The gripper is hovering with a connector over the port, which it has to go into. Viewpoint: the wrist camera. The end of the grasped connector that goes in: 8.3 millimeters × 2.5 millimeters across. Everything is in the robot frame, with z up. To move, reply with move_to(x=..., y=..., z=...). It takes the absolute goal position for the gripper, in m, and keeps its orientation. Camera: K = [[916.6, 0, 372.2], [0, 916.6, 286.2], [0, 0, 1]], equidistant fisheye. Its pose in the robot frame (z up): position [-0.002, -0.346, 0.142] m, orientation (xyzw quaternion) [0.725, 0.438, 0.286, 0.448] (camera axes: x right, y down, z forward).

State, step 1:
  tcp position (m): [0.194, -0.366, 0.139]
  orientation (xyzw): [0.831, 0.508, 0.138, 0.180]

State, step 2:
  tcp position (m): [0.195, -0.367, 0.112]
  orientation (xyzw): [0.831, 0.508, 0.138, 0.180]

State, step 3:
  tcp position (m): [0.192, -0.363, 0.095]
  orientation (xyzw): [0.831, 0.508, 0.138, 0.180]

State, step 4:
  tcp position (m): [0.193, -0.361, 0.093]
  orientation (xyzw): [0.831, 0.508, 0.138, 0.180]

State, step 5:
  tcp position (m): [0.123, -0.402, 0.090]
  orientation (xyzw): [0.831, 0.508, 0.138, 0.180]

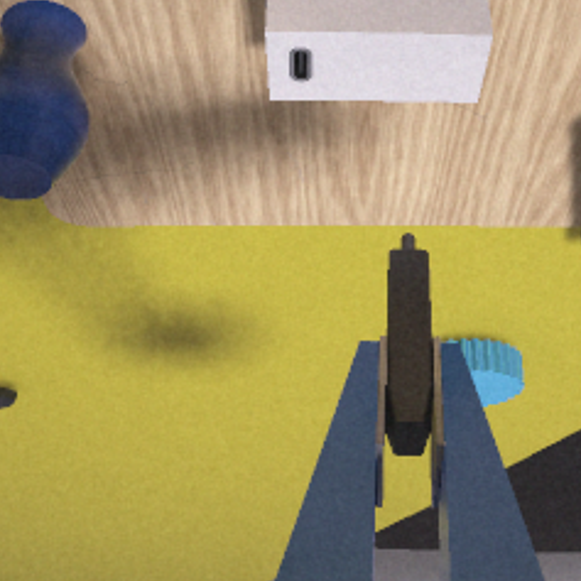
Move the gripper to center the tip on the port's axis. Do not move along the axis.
move_to(x=0.103, y=-0.414, z=0.090)

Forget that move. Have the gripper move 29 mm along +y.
move_to(x=0.123, y=-0.373, z=0.090)
